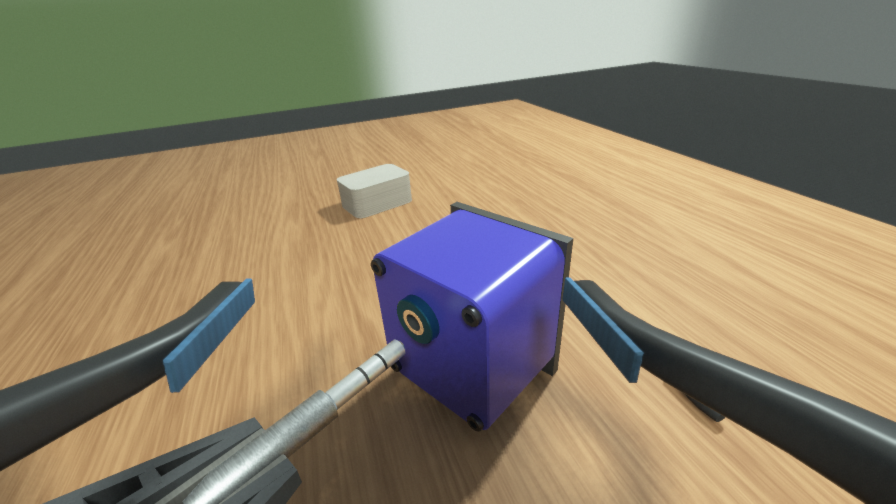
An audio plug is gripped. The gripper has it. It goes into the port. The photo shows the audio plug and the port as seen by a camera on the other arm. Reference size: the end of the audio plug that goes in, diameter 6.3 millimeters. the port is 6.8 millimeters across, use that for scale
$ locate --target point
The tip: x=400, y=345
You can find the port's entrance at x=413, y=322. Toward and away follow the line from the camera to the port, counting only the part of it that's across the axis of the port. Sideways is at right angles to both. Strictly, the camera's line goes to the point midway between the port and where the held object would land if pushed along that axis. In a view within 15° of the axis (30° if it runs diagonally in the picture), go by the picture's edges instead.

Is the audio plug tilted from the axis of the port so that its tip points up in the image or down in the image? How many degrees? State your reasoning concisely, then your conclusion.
Tip at x=400, y=345
50 mm back along its center line: x=265, y=453
If it were straight, that would be at x=262, y=449
The difference has a component of 4.2 px down in the image
At about 3.8 px/mm, that's 4.2 / 3.8 = 1.1 mm
Its back end leans asin(1.1 / 50) = 1° that way, so its tip points up in the image
Answer: up, 1°
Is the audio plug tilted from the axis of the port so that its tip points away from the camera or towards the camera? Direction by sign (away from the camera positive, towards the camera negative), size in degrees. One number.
1
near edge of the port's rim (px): x=417, y=319
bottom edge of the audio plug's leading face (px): x=404, y=351
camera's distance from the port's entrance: 14.5 cm
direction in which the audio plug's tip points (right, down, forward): [0.66, -0.43, 0.62]
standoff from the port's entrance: 8.1 mm
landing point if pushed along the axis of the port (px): x=417, y=333
